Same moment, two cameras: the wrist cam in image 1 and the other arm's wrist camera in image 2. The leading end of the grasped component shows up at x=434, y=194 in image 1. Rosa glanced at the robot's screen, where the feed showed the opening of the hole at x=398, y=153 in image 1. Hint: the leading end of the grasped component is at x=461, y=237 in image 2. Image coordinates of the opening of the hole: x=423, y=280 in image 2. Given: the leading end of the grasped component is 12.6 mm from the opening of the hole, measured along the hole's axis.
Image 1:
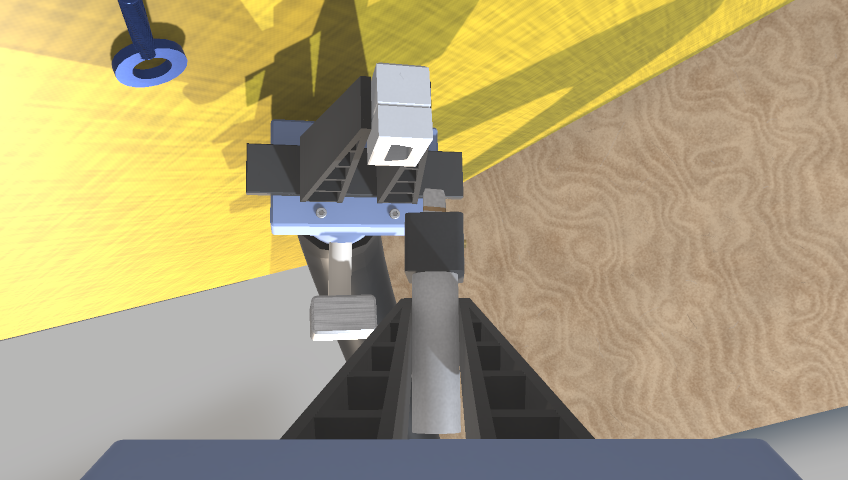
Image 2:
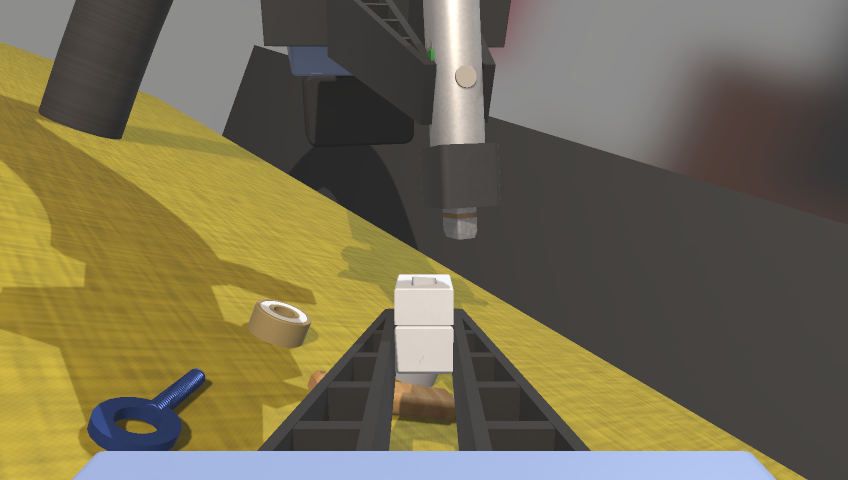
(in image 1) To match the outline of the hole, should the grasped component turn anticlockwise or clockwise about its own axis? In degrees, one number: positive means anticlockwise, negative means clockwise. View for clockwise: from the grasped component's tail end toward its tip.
-16
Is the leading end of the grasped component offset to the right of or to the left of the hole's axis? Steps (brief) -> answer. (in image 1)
Tip at x=434, y=194, hole at x=398, y=153
Gap along the axis ≈ 12.6 mm
Pushed straight in, it lands at x=432, y=155
Its miss has a component of 33.4 px to the right
Scale that way ≈ 3.28 px/mm
Offset = 33.4 / 3.28 = 10.2 mm
Answer: Right
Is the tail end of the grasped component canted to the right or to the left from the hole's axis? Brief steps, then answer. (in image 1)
Tip at x=434, y=194
50 mm back along its center line: x=436, y=363
If it were straight, that would be at x=444, y=362
The difference has a component of 8.5 px to the left
At about 3.54 px/mm, that's 8.5 / 3.54 = 2.4 mm
Its tail end leans asin(2.4 / 50) = 3° that way, so its tip points to the right
Answer: Left
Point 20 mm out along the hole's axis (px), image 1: x=401, y=217
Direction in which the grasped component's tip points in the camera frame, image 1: [0.00, -0.97, 0.24]
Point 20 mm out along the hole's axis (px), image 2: x=423, y=211
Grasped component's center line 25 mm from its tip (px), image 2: x=457, y=148
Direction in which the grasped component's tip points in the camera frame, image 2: [0.05, 0.99, 0.11]
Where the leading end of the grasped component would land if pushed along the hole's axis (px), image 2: x=461, y=281
